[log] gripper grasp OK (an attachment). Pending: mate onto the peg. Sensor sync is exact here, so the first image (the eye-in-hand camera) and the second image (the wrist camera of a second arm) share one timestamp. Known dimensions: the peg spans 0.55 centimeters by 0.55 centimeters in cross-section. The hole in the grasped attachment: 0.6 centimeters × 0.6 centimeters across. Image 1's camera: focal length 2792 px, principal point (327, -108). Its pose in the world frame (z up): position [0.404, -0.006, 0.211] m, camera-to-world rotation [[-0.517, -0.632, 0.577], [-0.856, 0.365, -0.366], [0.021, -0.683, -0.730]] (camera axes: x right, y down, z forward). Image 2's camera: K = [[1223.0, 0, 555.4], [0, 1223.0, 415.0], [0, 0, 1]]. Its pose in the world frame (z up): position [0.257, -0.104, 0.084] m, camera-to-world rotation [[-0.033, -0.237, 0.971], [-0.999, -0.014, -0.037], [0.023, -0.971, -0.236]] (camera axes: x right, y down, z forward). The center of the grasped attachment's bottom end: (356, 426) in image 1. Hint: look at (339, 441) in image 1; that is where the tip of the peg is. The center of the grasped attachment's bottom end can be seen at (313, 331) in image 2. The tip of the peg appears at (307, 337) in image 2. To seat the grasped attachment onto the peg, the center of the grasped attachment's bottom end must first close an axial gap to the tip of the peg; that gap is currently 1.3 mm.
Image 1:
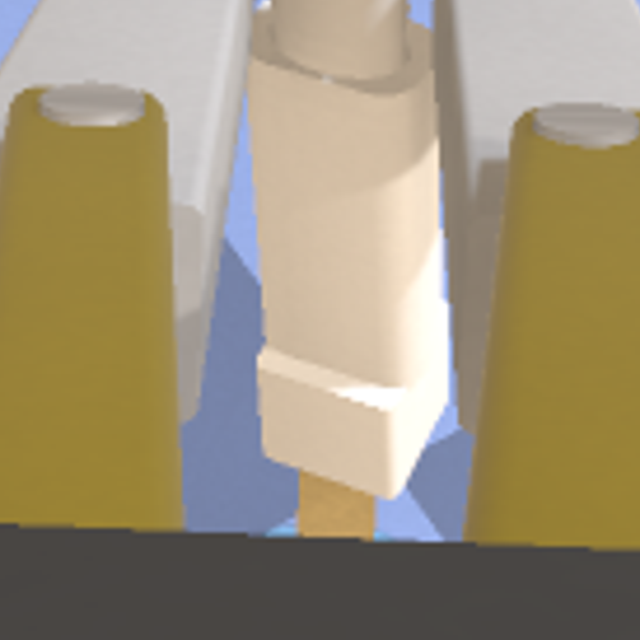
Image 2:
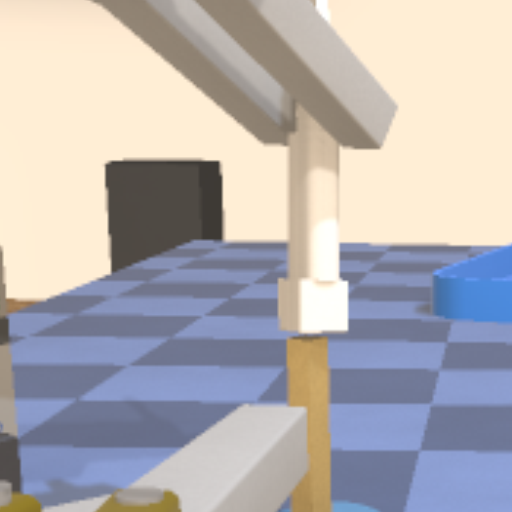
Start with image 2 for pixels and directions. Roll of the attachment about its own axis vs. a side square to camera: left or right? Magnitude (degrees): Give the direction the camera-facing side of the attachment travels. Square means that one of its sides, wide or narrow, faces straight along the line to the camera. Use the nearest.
right, 26 degrees
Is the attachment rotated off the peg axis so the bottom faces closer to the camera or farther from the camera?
closer
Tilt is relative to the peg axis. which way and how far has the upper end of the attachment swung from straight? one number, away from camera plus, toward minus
+7°
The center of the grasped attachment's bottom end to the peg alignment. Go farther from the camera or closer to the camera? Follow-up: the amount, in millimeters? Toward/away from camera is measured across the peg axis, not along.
farther, 0.4 mm
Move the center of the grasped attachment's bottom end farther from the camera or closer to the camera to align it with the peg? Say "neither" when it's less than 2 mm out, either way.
neither
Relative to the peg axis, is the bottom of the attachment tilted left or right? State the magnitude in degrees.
left, 1 degree
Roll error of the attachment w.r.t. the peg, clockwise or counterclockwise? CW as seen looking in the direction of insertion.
clockwise
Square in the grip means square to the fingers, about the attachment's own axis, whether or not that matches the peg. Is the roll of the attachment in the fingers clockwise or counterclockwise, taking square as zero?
clockwise
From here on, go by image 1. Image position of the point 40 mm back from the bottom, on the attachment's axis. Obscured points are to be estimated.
(338, 10)
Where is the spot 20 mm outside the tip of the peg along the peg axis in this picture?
(347, 274)
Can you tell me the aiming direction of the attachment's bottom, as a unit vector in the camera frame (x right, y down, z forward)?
[0.03, 0.75, 0.66]
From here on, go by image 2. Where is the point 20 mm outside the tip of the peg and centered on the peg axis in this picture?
(304, 233)
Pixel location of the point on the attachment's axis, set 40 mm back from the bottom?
(313, 119)
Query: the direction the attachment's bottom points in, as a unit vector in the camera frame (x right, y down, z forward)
[-0.02, 0.99, 0.12]
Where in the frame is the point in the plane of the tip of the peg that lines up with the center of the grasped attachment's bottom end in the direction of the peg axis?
(313, 337)
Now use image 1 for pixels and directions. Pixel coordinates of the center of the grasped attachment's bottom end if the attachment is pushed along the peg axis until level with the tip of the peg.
(356, 436)
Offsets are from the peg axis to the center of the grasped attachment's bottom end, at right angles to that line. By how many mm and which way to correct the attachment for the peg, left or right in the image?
1.1 mm left
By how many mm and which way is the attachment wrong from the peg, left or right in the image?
1.1 mm right
